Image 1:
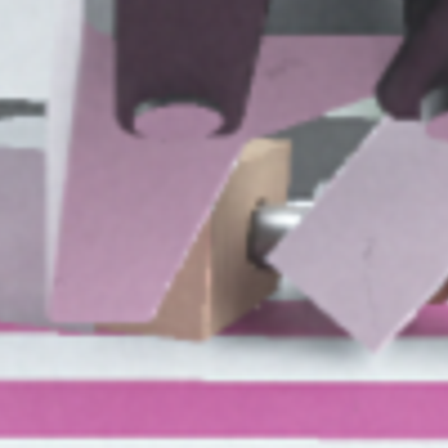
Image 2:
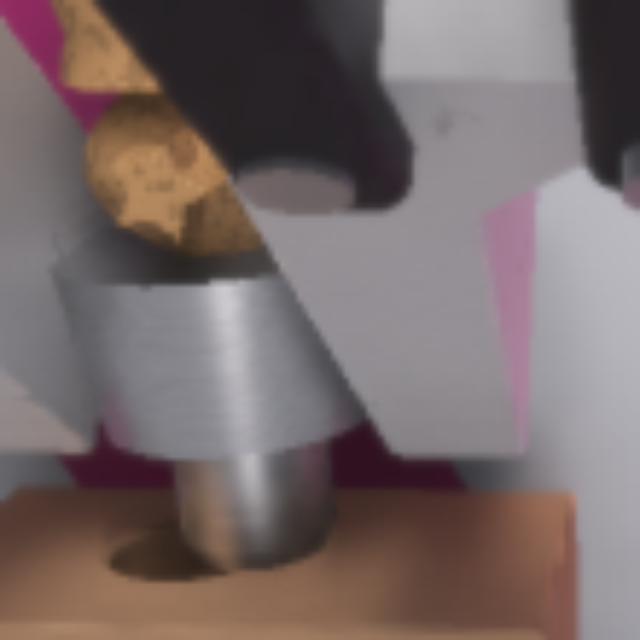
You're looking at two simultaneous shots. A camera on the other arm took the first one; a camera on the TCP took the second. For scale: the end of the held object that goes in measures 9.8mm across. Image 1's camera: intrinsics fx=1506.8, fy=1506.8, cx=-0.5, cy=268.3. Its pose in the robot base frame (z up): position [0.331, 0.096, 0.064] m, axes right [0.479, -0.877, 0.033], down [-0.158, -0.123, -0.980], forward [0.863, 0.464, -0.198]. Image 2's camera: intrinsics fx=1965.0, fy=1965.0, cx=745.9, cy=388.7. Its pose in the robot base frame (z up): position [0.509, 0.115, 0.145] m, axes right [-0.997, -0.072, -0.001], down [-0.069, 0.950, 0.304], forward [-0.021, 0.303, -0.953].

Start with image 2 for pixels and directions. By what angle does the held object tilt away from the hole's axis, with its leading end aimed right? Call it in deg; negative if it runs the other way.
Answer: 3

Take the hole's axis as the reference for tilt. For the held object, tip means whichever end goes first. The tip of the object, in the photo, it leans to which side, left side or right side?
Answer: right

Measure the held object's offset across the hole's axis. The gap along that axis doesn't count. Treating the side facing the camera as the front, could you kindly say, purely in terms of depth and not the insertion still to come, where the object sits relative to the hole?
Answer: In front of it
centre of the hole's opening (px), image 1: [259, 233]
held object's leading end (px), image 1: [252, 235]
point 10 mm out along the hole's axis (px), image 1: [326, 240]
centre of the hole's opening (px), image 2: [189, 548]
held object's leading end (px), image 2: [263, 546]
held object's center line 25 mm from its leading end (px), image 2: [212, 167]
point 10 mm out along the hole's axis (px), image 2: [177, 402]
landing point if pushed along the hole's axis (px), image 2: [263, 551]
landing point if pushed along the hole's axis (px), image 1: [250, 235]

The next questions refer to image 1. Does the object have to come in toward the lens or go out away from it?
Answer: out

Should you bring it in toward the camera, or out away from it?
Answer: Out away from it

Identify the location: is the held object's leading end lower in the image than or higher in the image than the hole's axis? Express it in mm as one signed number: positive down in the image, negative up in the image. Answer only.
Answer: 0.4
